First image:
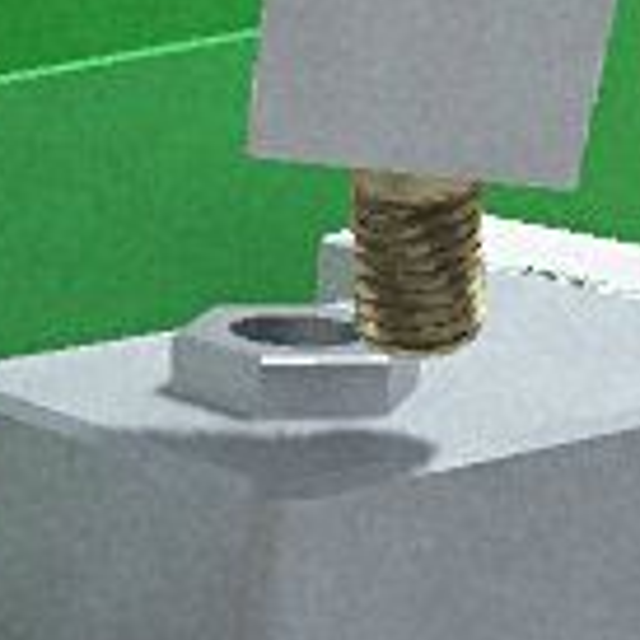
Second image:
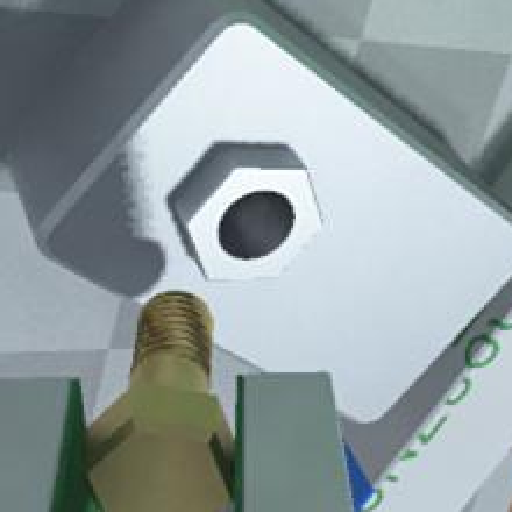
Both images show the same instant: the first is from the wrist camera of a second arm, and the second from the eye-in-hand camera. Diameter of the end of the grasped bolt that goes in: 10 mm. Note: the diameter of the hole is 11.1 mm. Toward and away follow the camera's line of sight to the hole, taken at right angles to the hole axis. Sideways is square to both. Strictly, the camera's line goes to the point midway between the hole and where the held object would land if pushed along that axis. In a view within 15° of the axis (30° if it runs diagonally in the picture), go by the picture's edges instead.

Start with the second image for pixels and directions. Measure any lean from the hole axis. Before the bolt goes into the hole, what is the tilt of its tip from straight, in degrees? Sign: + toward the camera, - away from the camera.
-12.3°
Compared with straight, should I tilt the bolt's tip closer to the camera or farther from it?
Closer to the camera.
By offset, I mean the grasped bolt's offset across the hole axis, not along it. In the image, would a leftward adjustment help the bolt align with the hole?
No
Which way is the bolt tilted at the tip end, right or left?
Right
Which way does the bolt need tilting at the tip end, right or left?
Left
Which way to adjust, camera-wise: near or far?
Near.
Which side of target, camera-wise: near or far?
Far.
